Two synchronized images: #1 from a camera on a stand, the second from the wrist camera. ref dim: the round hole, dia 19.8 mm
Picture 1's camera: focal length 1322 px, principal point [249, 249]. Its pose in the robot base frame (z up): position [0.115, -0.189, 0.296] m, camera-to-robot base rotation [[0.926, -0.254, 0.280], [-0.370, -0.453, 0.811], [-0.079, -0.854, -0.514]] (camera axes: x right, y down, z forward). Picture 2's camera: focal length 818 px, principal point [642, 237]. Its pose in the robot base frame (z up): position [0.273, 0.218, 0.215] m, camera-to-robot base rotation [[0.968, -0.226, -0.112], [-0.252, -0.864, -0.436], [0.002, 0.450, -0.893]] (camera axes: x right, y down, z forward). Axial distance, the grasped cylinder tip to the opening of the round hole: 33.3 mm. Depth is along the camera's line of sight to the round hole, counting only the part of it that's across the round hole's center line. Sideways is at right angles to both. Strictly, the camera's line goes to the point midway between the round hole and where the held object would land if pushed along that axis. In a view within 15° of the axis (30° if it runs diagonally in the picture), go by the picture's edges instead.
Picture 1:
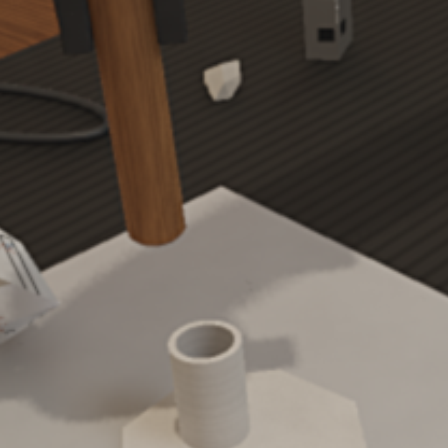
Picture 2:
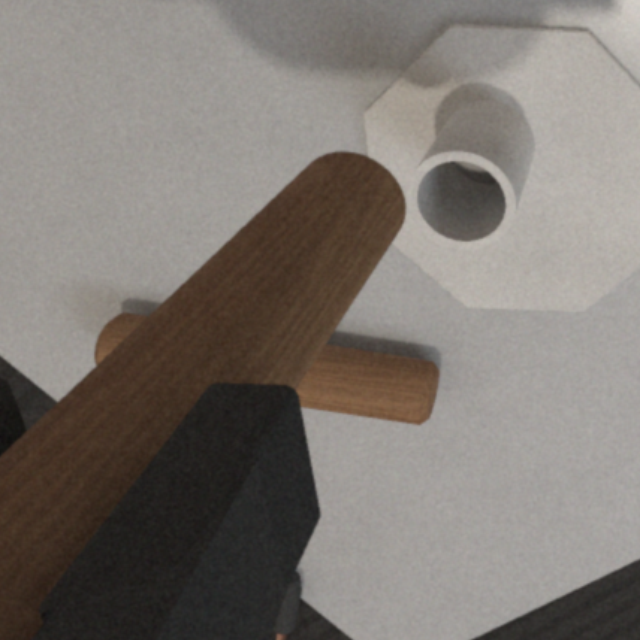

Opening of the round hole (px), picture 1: [204, 341]
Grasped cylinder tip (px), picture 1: [157, 234]
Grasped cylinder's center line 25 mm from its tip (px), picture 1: [146, 166]
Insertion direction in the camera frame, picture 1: [0.08, 0.85, 0.51]
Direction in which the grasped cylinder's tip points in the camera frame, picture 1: [0.10, 0.85, 0.51]
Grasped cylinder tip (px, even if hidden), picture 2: [355, 197]
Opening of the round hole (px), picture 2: [461, 202]
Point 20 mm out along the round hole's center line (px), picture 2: [442, 242]
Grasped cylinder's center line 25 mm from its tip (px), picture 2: [300, 264]
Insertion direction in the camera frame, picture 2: [0.00, -0.45, 0.89]
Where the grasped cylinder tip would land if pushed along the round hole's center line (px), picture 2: [404, 134]
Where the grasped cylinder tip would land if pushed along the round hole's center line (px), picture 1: [169, 319]
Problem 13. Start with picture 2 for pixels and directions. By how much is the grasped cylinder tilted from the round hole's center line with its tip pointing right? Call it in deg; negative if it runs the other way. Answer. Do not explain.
+1
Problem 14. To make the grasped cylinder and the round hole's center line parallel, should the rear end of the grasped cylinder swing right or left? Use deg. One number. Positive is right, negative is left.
+1
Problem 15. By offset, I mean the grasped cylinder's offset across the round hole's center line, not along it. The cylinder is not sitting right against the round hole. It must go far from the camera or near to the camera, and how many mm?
Far from the camera, by 7.2 mm.
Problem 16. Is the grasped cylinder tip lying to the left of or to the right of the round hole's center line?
Left
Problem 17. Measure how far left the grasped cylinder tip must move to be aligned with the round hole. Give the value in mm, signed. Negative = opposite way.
-17.8
